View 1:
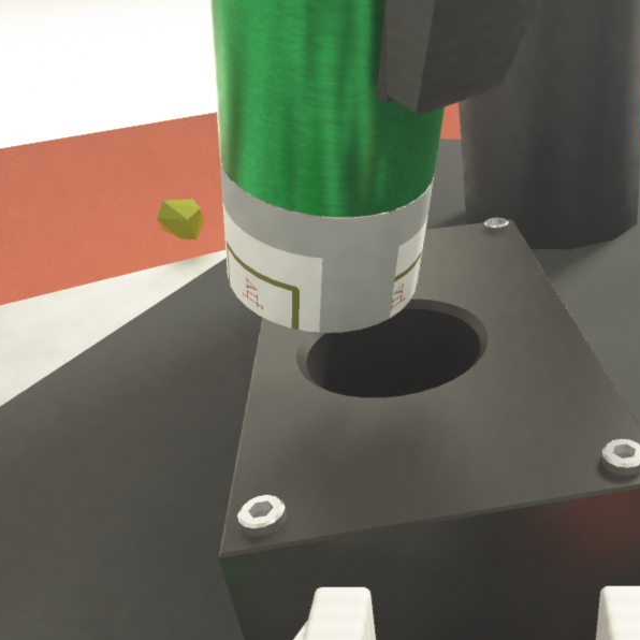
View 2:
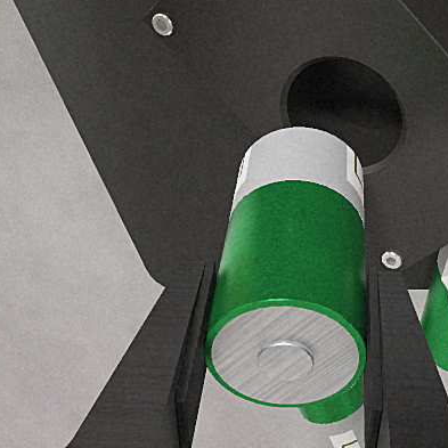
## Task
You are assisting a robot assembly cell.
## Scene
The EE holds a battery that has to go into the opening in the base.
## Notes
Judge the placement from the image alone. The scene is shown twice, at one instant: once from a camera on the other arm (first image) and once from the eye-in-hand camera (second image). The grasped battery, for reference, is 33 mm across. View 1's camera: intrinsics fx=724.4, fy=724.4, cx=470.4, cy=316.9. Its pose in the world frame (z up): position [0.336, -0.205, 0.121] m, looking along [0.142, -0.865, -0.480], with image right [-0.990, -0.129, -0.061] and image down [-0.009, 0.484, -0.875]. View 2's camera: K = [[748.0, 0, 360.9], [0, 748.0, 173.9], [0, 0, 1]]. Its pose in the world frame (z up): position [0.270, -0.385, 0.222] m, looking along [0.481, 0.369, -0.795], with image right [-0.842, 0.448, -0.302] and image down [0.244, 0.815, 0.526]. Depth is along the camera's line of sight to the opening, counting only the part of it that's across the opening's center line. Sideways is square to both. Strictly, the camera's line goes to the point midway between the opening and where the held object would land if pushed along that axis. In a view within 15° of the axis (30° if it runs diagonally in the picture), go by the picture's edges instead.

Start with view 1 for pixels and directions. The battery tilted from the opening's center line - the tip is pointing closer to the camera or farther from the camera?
Farther
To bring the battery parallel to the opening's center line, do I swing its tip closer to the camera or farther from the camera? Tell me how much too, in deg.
Closer, 15°
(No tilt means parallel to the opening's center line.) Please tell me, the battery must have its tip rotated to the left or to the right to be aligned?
To the right.
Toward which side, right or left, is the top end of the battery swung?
right
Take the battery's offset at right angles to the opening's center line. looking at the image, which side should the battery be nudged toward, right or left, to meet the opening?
right
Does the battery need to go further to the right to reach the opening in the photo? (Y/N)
Y
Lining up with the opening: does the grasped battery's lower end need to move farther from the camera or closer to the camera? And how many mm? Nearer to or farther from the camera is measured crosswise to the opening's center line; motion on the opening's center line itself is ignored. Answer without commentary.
Farther, 3 mm
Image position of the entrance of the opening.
(393, 342)
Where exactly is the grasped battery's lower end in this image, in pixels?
(324, 270)
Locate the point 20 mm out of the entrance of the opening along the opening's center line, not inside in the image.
(380, 248)
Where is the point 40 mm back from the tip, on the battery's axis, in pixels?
(335, 50)
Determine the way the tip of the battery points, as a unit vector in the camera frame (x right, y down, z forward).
[-0.17, 0.74, 0.65]
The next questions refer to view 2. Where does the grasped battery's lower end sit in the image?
(301, 178)
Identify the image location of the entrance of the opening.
(341, 118)
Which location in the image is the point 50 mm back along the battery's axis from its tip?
(289, 317)
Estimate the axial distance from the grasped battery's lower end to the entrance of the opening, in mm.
18 mm
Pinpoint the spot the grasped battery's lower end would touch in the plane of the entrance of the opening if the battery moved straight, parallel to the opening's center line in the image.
(325, 144)
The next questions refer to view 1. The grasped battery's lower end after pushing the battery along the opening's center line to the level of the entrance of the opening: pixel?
(340, 358)
